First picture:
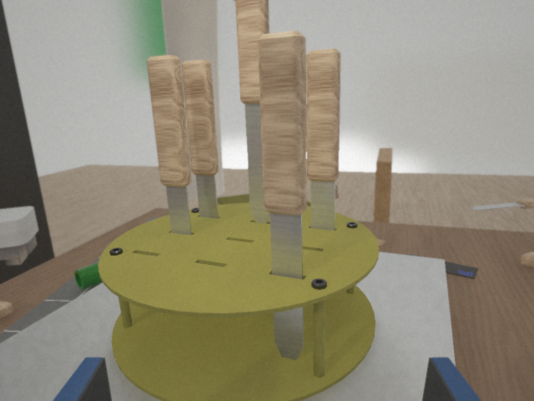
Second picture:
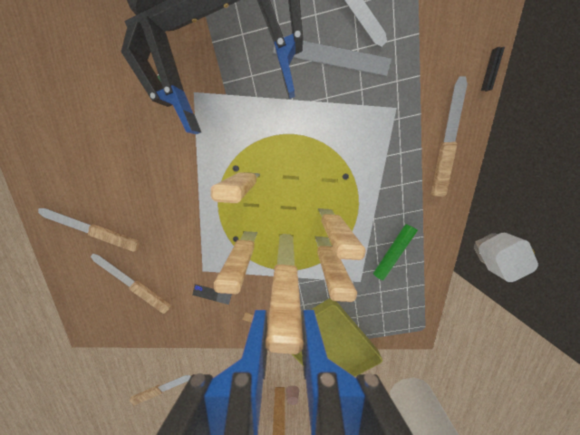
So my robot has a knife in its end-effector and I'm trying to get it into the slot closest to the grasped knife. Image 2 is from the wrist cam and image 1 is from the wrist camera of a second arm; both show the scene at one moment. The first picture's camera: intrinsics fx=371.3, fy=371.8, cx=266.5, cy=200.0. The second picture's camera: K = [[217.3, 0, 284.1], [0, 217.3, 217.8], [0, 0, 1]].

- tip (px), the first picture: (261, 222)
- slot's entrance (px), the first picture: (262, 222)
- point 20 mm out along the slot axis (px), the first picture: (260, 192)
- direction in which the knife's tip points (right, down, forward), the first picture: [0.03, 0.96, 0.27]
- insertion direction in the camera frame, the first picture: [0.04, 0.96, 0.27]
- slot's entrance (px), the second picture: (286, 235)
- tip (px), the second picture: (286, 234)
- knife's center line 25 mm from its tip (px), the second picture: (286, 243)
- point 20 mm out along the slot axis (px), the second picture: (286, 243)
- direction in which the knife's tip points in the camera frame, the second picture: [0.01, -0.30, 0.95]
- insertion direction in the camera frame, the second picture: [0.01, -0.31, 0.95]
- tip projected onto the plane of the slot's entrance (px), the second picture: (286, 234)
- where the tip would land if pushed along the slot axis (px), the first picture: (261, 223)

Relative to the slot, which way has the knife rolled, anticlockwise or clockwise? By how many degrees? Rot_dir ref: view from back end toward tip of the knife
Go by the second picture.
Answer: 1° clockwise

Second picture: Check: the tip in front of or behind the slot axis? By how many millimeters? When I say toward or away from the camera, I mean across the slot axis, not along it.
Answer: 1.8 mm in front
